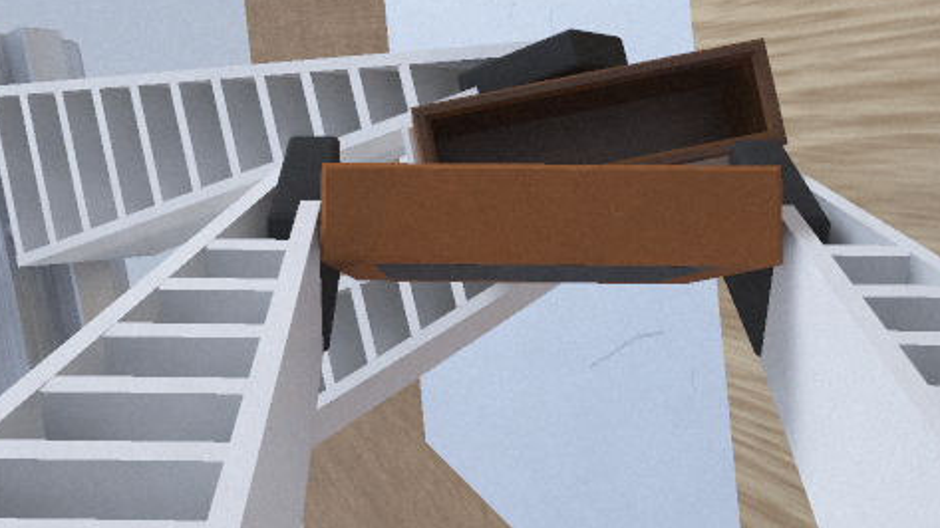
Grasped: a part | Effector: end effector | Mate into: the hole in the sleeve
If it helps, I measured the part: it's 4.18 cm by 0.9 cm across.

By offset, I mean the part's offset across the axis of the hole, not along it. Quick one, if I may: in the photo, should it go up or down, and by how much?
Up, 16.0 mm
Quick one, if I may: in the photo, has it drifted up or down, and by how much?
Down, 16.0 mm
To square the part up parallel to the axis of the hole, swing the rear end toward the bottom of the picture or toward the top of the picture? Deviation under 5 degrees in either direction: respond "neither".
neither
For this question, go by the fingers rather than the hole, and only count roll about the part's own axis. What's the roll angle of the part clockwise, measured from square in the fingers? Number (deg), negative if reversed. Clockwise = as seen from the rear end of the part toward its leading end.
0.0
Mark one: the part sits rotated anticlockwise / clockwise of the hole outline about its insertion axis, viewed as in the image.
clockwise
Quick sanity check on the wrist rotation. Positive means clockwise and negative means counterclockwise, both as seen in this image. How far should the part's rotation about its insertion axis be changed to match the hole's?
-11.8°
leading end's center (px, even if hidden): [520, 247]
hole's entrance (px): [599, 124]
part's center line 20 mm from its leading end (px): [530, 236]
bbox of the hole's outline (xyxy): [429, 55, 769, 194]
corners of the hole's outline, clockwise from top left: [429, 119], [752, 55], [769, 130], [444, 194]
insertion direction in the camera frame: [0.01, 0.10, 1.00]
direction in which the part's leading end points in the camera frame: [0.03, 0.09, 1.00]
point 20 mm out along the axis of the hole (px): [622, 96]
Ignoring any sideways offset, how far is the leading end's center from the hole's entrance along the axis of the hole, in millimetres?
Unclear from nearly end-on: about 0 to 12 mm. A look from the side would settle it.
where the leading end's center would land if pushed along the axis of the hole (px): [520, 248]
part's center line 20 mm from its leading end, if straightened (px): [533, 235]
